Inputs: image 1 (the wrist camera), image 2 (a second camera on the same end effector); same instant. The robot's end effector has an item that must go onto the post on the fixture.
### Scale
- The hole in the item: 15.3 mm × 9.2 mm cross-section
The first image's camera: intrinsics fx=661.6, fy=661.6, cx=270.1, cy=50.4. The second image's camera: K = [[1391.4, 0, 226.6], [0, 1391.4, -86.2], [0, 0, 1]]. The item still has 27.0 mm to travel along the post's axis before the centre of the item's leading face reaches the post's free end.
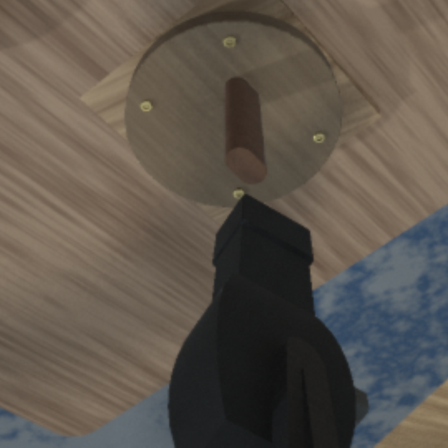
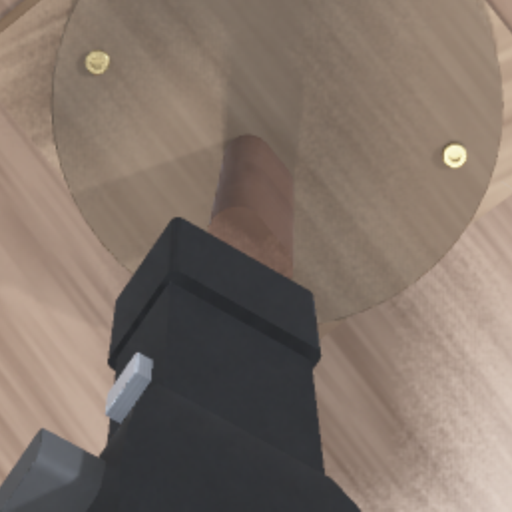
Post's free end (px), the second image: (250, 252)
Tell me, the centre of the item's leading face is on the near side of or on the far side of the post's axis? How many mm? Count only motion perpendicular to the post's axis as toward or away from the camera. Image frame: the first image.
3 mm to the far side
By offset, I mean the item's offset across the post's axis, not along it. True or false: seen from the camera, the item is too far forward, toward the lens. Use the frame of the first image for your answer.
False
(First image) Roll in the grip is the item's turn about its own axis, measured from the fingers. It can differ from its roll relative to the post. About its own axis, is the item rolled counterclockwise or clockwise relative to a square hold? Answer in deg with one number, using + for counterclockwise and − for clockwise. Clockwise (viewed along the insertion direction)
6
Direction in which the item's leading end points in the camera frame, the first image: [-0.01, -0.26, 0.97]
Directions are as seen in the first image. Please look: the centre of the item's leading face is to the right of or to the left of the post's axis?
Right
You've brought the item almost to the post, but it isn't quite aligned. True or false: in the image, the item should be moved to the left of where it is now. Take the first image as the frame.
True
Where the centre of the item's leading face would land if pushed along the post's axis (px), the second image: (225, 234)
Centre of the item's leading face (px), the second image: (214, 299)
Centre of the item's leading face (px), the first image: (263, 233)
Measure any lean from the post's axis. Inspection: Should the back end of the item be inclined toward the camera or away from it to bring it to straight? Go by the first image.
The back end should be inclined 11° away from the camera.
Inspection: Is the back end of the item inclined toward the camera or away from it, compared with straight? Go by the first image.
The back end is inclined 11° toward the camera.
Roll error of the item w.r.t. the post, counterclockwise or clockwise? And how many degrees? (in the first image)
19° counterclockwise
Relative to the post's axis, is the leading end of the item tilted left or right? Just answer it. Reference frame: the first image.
Right
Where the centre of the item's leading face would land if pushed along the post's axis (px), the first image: (258, 173)
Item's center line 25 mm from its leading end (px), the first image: (262, 289)
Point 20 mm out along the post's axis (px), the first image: (248, 209)
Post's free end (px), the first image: (246, 166)
